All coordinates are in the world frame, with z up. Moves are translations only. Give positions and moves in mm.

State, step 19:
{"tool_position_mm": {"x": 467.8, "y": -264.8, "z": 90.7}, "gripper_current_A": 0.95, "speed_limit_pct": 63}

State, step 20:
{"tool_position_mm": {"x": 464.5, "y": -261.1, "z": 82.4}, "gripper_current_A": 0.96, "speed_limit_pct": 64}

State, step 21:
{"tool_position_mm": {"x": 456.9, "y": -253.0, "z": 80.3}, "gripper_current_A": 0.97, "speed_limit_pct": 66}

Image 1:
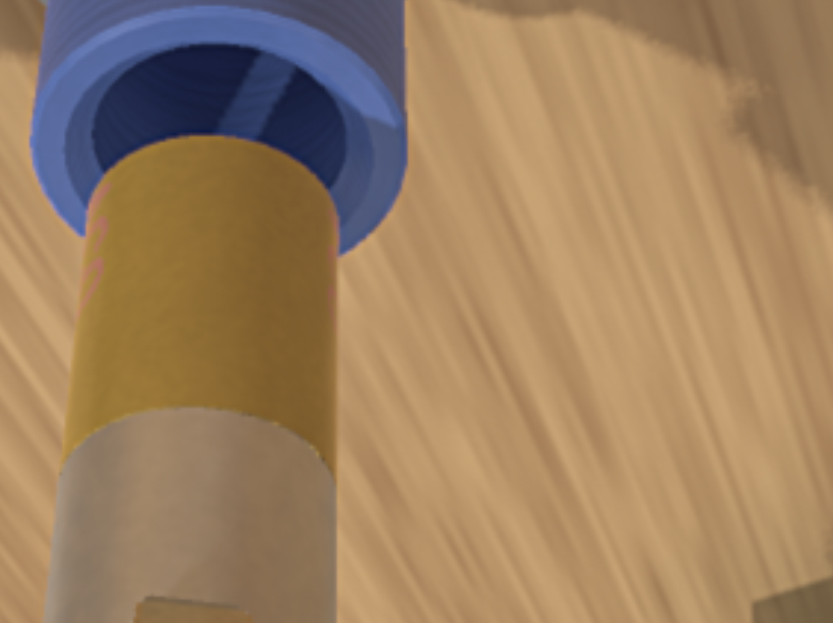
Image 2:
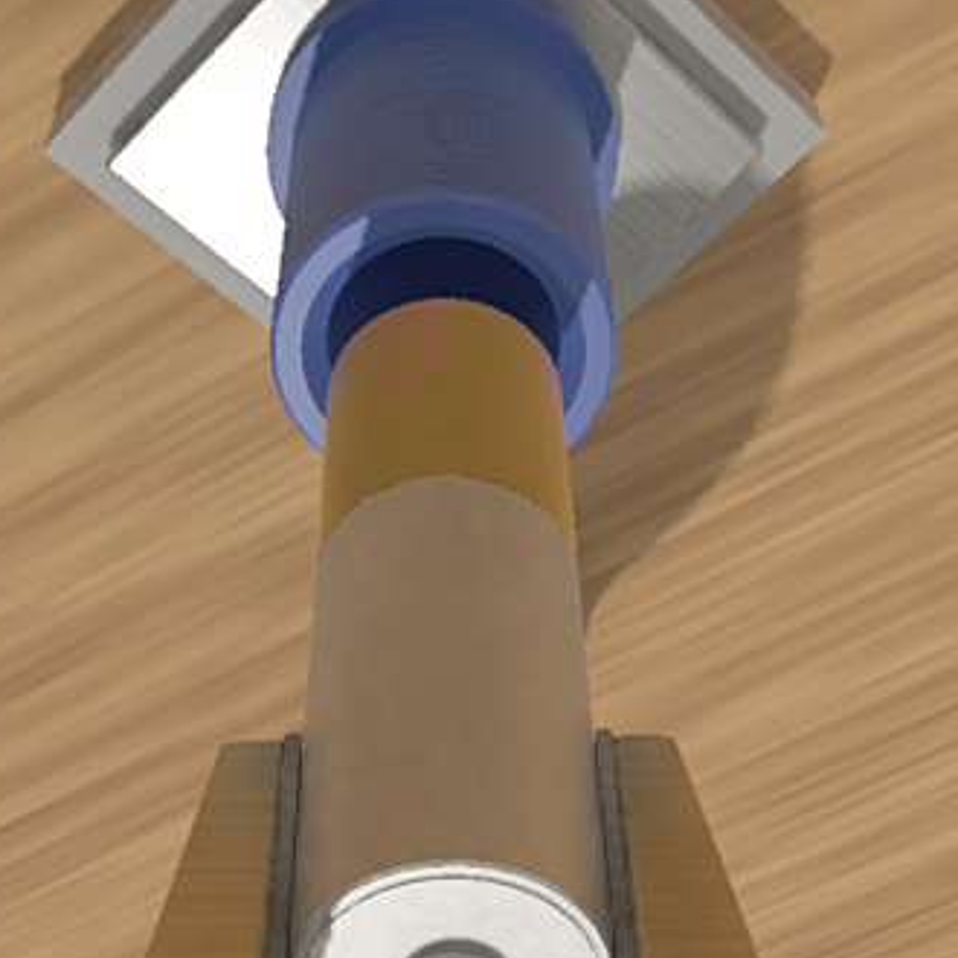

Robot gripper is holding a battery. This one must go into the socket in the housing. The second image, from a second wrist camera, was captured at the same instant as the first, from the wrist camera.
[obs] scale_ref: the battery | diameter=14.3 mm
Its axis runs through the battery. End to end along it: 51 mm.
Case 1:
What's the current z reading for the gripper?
80.3 mm

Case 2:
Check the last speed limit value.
66%

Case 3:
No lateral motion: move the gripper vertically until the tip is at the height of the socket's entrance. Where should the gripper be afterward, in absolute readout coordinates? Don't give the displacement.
{"x": 456.9, "y": -253.0, "z": 74.9}
